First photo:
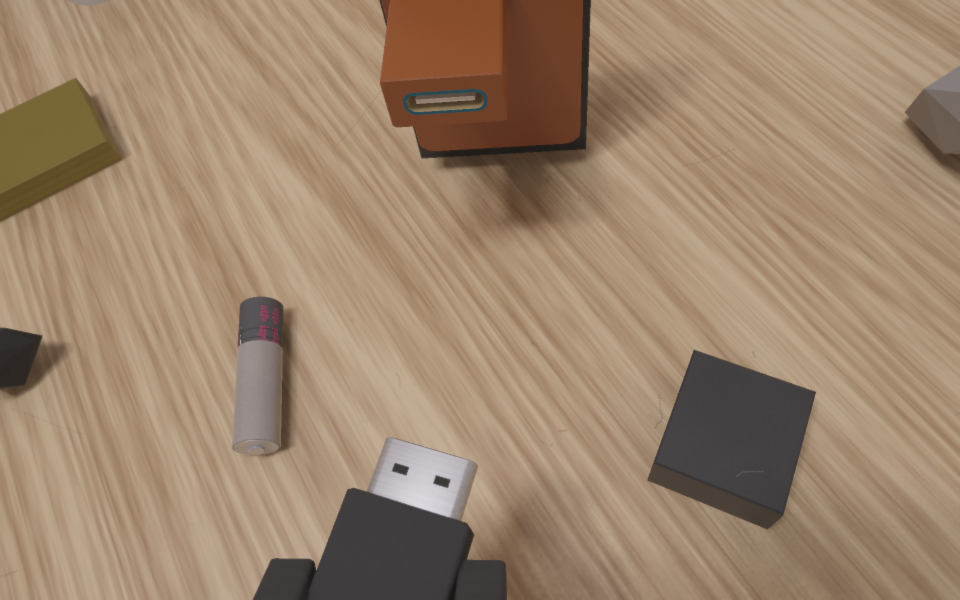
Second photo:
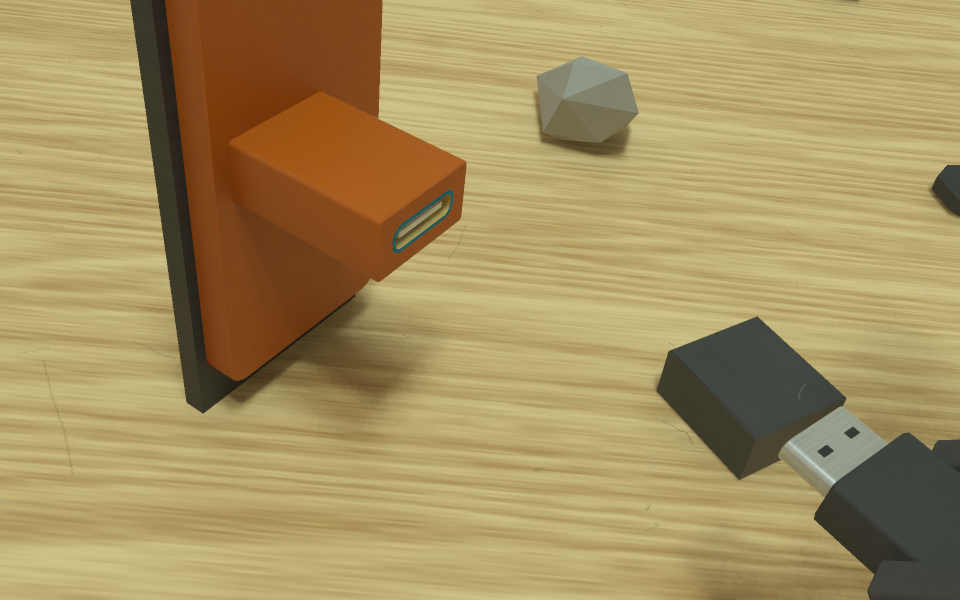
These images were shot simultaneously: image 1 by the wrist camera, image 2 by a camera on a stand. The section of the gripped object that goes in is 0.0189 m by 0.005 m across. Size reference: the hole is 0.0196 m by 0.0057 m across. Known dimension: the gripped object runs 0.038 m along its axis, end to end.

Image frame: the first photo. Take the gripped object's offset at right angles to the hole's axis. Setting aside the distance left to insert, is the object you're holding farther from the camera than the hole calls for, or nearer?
Farther
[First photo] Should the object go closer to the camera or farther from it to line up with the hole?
Closer
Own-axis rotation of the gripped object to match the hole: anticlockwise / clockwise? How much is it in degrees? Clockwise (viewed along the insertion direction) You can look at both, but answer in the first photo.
2° anticlockwise
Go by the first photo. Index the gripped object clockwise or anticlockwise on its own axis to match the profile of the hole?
Anticlockwise
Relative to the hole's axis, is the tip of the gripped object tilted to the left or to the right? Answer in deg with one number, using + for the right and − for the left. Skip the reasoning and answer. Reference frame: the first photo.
16
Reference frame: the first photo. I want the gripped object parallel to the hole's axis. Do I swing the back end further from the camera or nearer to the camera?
Nearer
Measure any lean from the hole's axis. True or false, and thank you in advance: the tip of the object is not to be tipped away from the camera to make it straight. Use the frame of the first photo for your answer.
False
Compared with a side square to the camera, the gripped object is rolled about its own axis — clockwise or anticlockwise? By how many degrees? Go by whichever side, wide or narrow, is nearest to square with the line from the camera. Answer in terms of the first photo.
12° anticlockwise
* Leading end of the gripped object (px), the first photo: [432, 451]
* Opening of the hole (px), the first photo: [445, 102]
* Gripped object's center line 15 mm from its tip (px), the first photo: [406, 528]
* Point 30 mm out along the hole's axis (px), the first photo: [439, 196]
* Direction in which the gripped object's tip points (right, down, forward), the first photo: [0.30, -0.87, 0.40]
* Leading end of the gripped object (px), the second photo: [810, 430]
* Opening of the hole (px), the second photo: [423, 221]
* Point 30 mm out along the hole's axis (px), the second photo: [540, 281]
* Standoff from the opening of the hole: 89.9 mm
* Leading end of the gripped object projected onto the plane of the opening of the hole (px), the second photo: [425, 229]
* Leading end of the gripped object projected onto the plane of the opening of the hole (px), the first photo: [450, 110]
